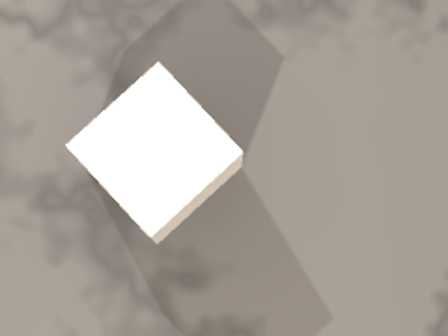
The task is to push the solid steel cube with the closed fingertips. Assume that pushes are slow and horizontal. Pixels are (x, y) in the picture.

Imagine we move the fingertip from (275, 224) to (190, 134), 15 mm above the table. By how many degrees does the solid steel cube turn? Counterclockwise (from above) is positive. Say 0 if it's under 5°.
27
